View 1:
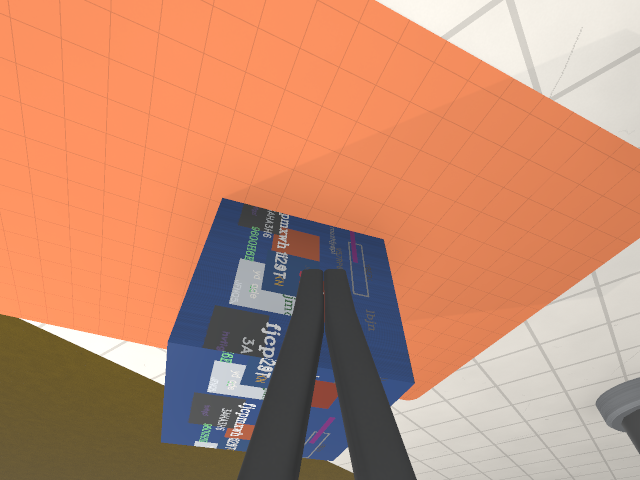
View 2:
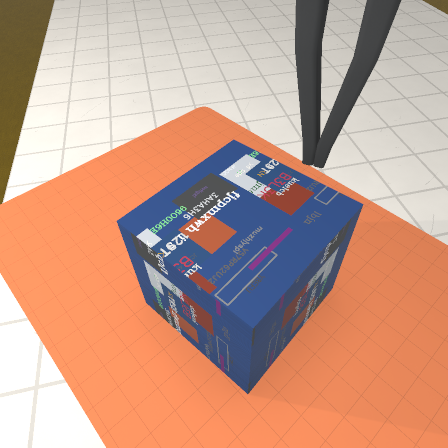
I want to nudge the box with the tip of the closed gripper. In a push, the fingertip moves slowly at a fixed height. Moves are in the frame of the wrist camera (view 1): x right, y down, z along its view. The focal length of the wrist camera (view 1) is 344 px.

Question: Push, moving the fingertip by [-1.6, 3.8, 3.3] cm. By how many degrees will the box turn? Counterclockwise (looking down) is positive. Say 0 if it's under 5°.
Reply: 0

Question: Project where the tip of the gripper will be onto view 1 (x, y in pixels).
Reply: [287, 358]

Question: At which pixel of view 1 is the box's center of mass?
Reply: [279, 334]

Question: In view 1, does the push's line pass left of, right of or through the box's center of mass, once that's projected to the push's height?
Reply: Through it

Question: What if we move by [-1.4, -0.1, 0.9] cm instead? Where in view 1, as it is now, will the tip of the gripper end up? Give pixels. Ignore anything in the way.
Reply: [285, 277]

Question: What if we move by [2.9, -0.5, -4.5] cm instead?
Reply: [456, 284]

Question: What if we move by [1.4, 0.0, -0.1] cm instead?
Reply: [364, 283]

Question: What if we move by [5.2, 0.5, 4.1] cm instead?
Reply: [434, 282]

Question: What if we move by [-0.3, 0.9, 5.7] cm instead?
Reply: [317, 286]

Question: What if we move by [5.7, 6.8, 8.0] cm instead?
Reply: [420, 382]

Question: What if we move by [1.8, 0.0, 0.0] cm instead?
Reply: [374, 282]

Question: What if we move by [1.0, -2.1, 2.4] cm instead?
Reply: [348, 226]
